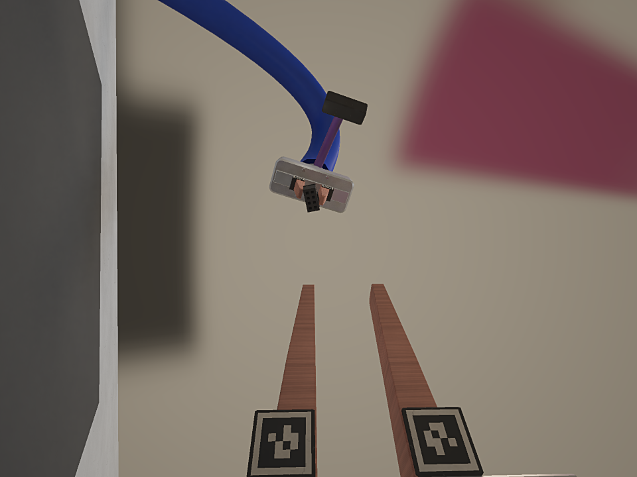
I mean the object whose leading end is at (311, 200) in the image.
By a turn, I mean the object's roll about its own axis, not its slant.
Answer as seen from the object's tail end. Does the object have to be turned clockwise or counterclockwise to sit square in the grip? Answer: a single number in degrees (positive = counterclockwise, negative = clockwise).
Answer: 28
